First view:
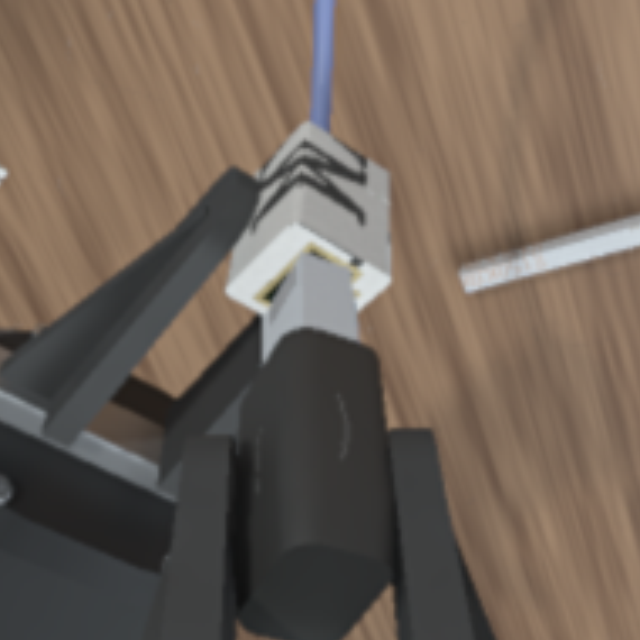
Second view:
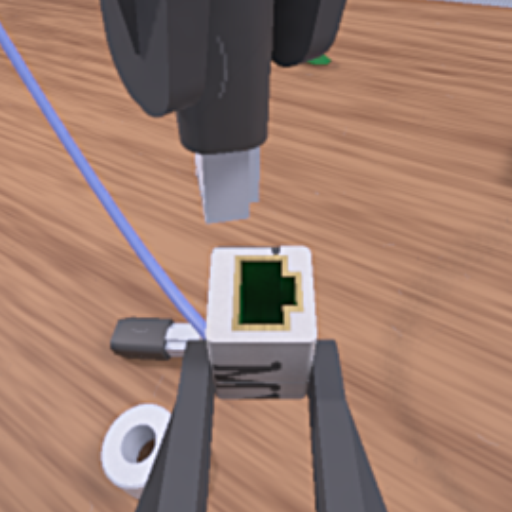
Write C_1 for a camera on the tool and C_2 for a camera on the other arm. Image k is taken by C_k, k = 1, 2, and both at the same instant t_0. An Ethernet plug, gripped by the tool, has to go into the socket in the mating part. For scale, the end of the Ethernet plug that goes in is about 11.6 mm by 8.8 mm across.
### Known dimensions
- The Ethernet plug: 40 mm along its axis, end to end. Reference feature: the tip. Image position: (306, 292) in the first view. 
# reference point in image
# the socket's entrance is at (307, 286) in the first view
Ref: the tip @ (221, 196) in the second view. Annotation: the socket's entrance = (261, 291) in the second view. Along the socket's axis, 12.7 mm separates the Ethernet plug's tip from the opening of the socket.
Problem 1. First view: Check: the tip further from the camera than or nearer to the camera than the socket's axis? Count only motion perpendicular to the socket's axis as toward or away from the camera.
nearer

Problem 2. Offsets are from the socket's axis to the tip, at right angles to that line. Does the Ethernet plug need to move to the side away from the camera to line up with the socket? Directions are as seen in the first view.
Yes

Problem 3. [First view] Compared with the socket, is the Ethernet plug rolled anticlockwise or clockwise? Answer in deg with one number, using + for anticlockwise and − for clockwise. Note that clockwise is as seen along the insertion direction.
12

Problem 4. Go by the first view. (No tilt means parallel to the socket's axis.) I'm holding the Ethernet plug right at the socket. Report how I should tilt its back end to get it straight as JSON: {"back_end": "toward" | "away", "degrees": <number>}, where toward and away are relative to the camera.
{"back_end": "away", "degrees": 4}

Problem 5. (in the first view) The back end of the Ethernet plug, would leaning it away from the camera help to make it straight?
Yes
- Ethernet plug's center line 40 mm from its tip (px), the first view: (313, 595)
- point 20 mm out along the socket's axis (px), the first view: (296, 400)
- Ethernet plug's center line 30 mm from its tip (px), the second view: (215, 18)
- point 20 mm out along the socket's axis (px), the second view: (261, 215)
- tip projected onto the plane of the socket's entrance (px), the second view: (225, 243)
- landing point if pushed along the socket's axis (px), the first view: (312, 224)
